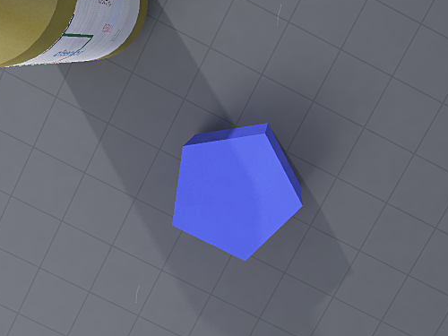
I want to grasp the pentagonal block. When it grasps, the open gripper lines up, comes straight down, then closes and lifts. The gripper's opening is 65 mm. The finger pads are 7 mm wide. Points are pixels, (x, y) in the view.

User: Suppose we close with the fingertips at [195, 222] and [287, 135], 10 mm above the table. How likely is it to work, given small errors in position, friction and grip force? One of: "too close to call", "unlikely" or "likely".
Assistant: too close to call
